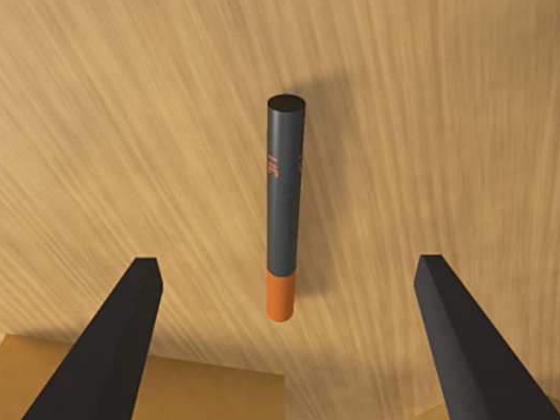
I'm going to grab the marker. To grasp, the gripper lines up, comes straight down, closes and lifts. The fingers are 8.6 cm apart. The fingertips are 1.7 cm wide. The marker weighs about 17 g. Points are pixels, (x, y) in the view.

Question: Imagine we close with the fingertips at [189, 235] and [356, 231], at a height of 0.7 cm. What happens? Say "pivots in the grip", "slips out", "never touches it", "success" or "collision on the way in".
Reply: success
